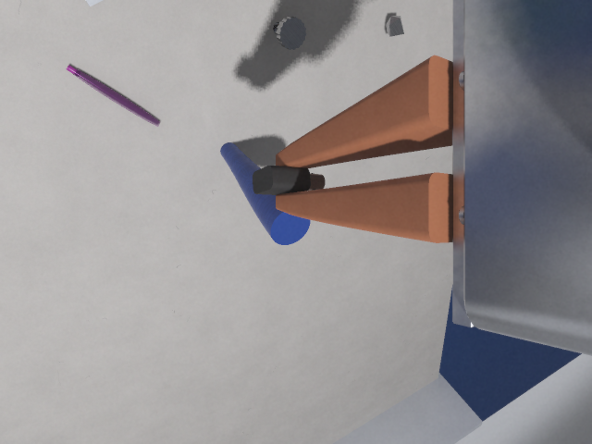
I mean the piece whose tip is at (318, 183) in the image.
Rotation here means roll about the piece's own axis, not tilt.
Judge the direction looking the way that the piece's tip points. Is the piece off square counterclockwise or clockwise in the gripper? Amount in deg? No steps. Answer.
6 deg counterclockwise
